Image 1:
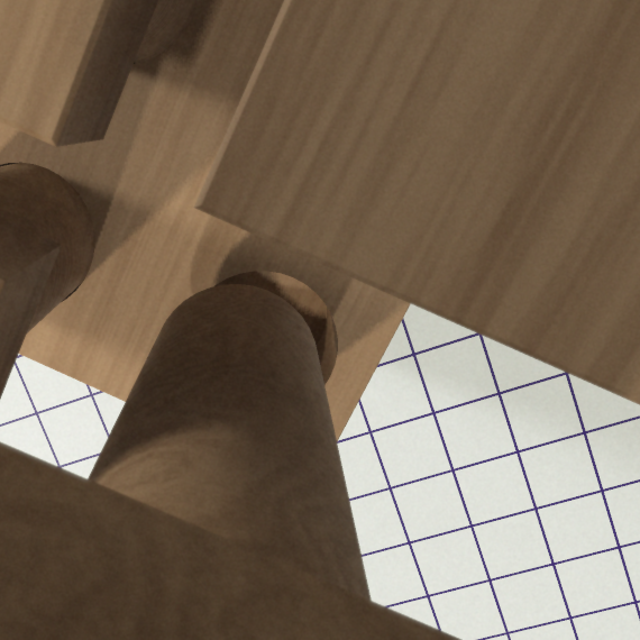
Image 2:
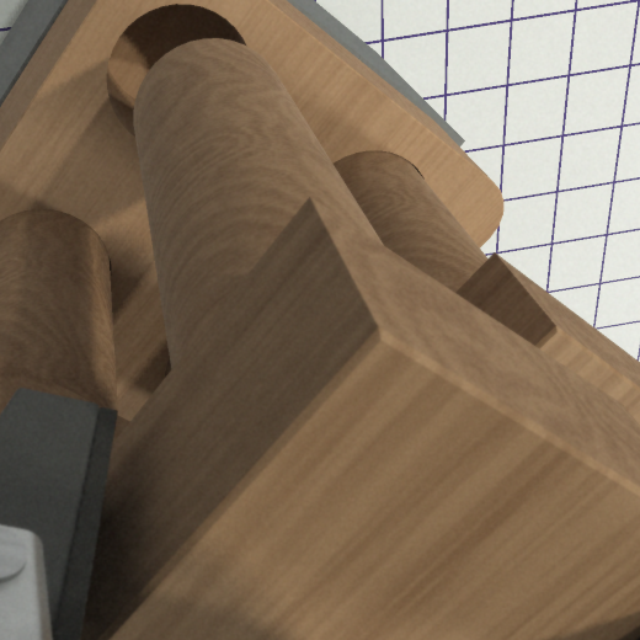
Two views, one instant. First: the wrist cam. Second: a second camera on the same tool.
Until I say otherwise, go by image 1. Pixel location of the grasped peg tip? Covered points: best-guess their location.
(235, 361)

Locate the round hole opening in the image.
(260, 345)

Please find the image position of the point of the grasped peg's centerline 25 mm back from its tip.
(229, 405)

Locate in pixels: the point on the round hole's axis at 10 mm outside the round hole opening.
(260, 359)

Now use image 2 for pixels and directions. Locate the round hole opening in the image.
(180, 81)

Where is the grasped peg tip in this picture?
(209, 114)

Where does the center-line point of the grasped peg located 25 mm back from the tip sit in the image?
(226, 160)

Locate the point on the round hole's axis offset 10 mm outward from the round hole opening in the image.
(185, 95)

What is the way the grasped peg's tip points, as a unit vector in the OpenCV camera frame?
[-0.12, -0.55, 0.83]

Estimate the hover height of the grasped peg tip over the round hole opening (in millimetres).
15.4

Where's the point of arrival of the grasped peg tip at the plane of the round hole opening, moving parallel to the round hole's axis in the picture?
(200, 90)

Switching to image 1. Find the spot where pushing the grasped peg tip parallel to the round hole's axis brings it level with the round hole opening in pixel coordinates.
(237, 340)

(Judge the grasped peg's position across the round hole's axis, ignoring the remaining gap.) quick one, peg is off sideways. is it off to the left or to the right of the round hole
to the left

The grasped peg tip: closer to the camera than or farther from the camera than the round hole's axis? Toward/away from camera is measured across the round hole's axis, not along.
closer

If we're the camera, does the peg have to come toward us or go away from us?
away from us
